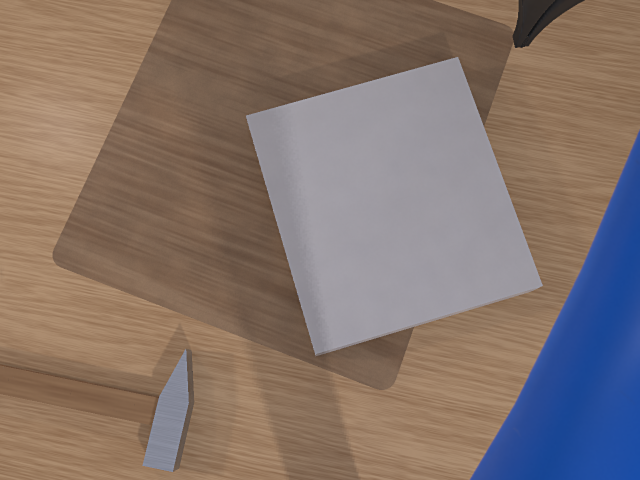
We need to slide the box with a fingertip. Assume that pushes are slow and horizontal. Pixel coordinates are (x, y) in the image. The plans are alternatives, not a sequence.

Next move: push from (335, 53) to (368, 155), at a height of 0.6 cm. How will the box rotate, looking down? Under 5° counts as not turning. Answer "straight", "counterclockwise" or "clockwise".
straight

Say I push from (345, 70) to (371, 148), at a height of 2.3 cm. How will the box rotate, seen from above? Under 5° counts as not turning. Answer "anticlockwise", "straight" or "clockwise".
straight

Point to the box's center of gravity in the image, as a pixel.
(388, 203)

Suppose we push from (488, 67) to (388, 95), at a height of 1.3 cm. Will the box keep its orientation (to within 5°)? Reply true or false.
false

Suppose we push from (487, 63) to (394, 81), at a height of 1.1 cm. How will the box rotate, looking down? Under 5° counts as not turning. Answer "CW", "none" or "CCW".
CCW

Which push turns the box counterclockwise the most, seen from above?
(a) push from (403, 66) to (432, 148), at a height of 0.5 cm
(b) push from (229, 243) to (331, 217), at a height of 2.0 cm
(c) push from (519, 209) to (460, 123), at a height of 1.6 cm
(c)

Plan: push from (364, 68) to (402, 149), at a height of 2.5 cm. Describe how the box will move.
It slides, and turns clockwise by about 10° (seen from above).

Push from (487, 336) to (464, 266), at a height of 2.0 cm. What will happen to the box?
It slides, and turns counterclockwise by about 5° (seen from above).

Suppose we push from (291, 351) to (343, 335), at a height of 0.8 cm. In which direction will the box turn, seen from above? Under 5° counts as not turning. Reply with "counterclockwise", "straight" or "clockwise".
counterclockwise

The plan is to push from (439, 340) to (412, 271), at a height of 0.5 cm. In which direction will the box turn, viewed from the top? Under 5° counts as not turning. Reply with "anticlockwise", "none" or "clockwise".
none
